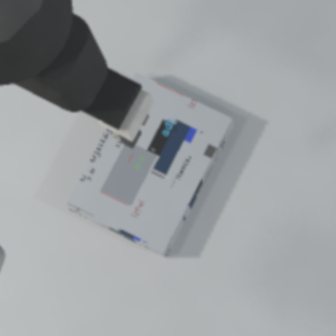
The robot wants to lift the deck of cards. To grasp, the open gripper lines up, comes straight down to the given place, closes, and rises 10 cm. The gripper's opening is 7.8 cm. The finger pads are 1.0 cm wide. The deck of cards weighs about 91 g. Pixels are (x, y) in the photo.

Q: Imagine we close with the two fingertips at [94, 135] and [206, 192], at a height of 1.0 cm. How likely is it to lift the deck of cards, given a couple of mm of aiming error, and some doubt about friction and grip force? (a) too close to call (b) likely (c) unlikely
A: b
